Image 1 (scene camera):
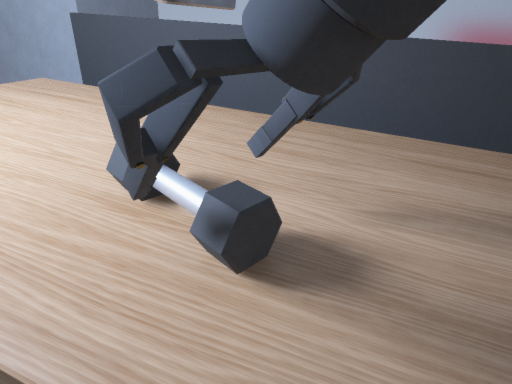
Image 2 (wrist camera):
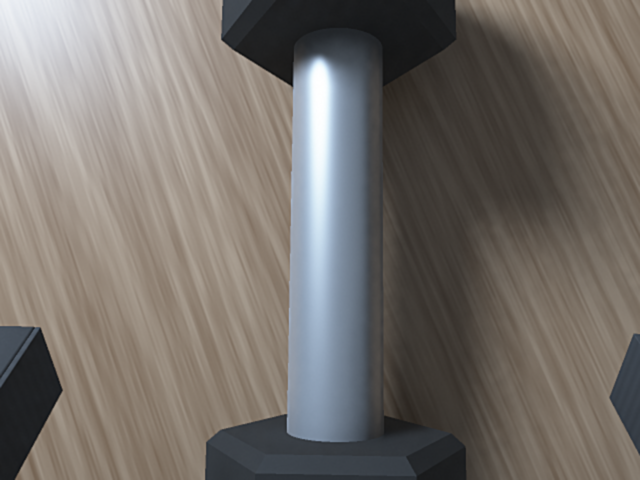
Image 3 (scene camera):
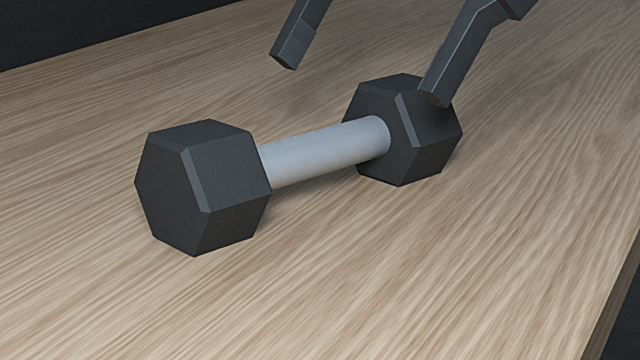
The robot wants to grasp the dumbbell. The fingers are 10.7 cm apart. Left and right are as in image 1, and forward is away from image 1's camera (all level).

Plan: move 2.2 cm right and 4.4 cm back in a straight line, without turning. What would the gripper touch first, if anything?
Nothing
